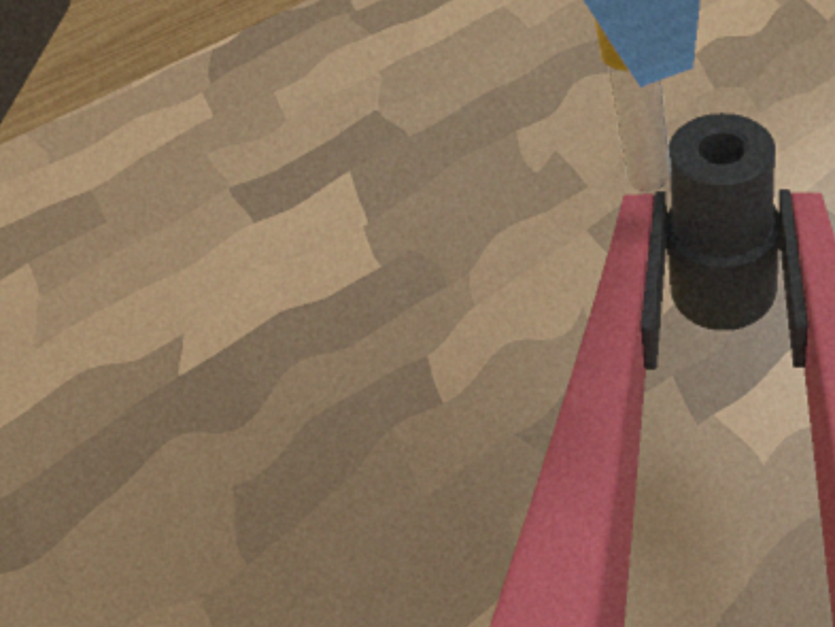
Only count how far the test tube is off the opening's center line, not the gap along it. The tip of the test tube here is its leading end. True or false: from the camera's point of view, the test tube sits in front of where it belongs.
True
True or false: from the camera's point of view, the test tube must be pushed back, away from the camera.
True
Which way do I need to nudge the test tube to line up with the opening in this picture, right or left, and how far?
Right, 13.9 mm
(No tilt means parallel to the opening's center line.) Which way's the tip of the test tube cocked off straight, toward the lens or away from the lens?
Away
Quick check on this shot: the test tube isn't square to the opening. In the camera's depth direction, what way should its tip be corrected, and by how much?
Toward the camera, 7.7°
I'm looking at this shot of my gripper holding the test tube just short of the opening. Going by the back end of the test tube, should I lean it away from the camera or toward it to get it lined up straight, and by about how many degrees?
Away from the camera, 7.7°
